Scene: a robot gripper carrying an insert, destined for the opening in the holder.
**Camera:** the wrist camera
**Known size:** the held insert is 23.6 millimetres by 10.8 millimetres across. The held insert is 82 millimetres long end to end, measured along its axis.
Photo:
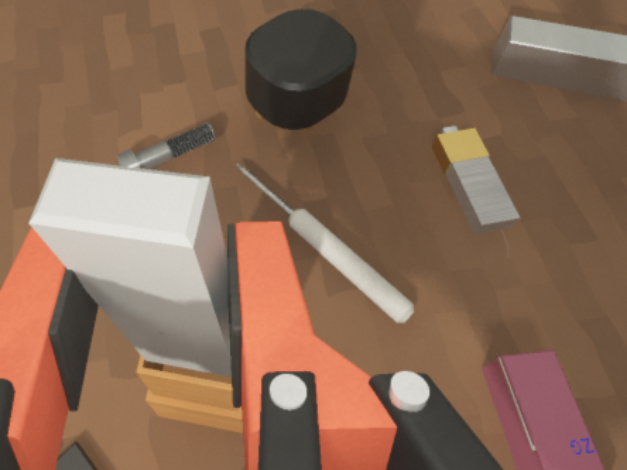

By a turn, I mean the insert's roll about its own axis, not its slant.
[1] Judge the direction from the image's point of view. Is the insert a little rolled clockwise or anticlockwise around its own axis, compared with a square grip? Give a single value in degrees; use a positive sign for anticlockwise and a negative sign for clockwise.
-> -13

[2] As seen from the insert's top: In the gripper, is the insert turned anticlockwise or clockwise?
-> Clockwise
